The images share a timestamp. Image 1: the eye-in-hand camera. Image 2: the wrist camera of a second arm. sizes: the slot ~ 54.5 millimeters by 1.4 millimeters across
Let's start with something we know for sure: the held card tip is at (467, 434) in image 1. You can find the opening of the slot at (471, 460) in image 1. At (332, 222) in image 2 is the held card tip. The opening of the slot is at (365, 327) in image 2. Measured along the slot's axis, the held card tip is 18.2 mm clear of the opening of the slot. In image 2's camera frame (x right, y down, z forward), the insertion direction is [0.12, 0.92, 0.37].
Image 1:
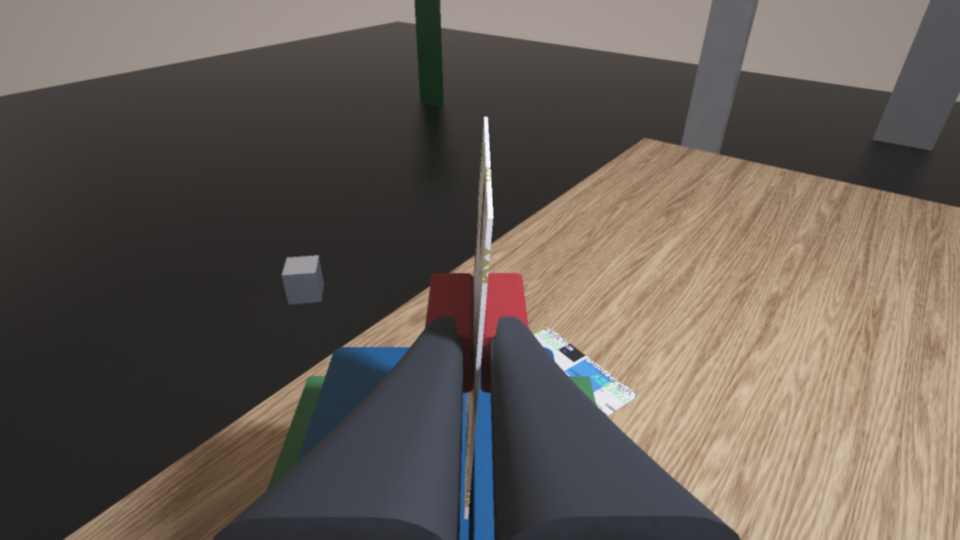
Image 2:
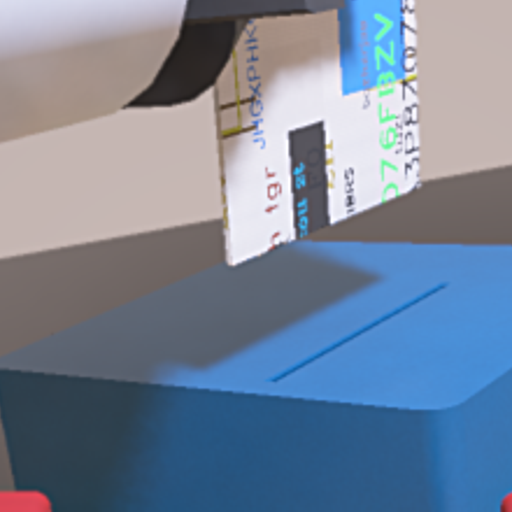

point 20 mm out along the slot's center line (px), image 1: (471, 417)
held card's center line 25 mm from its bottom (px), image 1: (472, 372)
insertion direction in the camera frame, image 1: [0.00, 0.84, 0.55]
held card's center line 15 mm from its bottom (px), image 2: (327, 124)
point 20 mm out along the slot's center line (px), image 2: (353, 204)
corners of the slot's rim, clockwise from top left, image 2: (270, 378), (439, 285), (446, 285), (278, 379)
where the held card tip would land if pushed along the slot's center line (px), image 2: (344, 336)
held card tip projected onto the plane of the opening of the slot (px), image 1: (468, 473)
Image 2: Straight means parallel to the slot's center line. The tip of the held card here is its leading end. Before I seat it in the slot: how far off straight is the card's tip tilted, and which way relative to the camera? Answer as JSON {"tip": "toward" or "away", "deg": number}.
{"tip": "away", "deg": 2}
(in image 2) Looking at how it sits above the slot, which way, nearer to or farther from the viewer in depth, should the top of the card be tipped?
Away from the viewer
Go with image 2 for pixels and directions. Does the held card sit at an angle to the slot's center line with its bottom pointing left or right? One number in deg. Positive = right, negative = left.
-3
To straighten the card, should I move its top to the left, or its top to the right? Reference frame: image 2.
Top to the left
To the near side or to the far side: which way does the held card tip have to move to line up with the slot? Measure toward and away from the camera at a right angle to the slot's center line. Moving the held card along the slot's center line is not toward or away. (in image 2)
far side
